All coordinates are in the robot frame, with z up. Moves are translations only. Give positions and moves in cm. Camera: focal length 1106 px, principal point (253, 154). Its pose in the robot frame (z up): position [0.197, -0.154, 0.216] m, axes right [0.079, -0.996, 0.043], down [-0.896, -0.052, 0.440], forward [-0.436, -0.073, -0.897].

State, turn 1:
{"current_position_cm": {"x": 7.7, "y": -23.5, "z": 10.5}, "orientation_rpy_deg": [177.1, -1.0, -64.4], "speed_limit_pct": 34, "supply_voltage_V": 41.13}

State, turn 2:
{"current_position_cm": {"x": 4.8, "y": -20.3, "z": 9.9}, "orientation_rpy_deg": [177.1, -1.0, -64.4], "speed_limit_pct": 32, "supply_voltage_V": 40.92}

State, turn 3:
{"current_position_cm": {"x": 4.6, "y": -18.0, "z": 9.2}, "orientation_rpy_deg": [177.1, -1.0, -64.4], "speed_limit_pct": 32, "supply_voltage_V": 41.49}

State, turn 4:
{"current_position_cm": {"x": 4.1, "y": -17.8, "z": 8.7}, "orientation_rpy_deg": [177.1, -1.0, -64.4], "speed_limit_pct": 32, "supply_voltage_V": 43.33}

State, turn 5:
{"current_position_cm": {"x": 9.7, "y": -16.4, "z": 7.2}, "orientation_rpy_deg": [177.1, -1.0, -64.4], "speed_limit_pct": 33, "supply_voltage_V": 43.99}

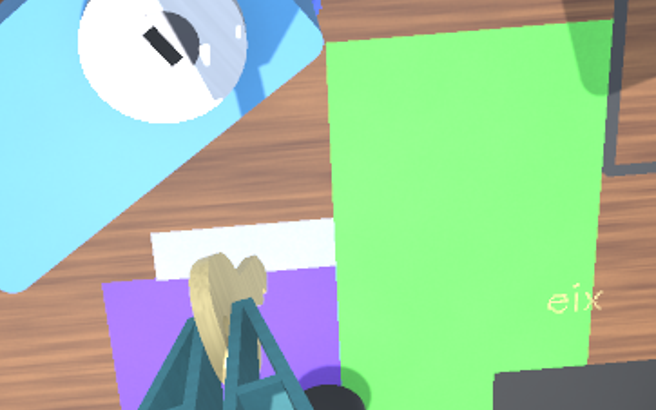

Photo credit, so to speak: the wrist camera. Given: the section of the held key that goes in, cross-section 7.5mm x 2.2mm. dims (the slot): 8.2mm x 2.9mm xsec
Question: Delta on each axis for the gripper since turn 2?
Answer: {"x": 4.9, "y": 3.9, "z": -2.7}

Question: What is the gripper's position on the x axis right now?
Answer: 9.7

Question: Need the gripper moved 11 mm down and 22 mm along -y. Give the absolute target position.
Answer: {"x": 9.7, "y": -18.6, "z": 6.1}

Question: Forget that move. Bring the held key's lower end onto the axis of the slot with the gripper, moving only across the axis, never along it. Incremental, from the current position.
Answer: {"x": 3.6, "y": 2.0, "z": 0.0}
